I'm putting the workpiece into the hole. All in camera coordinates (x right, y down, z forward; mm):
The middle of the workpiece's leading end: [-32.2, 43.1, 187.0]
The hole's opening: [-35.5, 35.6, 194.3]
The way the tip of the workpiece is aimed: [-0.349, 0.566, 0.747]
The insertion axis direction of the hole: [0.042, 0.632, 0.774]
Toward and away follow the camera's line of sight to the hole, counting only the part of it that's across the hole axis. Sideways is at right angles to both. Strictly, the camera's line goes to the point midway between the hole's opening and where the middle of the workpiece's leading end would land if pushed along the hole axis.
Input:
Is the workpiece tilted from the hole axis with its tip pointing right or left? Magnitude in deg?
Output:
Left, 19.8 degrees

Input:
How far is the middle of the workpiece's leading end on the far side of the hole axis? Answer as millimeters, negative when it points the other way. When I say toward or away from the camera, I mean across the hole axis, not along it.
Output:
-10.9

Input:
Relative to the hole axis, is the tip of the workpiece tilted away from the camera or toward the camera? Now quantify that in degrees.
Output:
Away, 11.8 degrees
